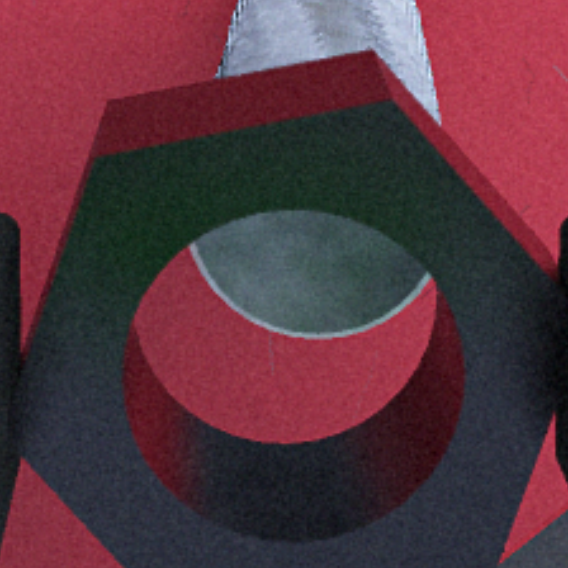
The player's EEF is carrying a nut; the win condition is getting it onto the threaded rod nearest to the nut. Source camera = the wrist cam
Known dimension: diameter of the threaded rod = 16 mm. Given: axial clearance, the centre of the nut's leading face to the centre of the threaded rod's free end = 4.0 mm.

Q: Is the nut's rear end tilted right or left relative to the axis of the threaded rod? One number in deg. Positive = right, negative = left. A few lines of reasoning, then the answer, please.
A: Leading end at [284, 296]
10 mm back along its center line: [290, 354]
If it were straight, that would be at [278, 353]
The difference has a component of 12.7 px right
At about 19.61 px/mm, that's 12.7 / 19.61 = 0.6 mm
Its rear end leans asin(0.6 / 10) = 3° that way, so its leading end points left
=> 3
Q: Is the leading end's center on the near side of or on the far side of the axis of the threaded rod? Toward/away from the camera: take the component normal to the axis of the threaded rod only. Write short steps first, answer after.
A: Leading end at [284, 296], threaded rod at [316, 210]
Gap along the axis ≈ 4.0 mm
Pushed straight on, it lands at [286, 275]
Its miss has a component of 66.9 px to the far side
Scale that way ≈ 17.03 px/mm
Offset = 66.9 / 17.03 = 3.9 mm
=> far side
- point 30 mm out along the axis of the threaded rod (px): [304, 387]
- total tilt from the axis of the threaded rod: 4 deg
